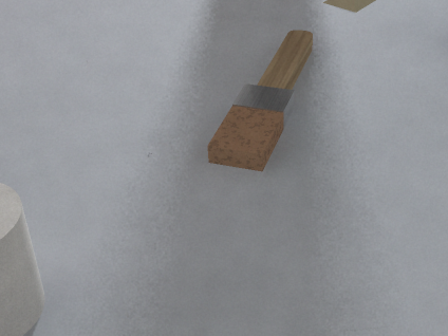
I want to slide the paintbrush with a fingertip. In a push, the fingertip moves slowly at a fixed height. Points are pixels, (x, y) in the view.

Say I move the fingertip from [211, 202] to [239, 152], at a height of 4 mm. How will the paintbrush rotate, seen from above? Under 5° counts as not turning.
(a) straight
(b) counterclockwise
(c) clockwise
a
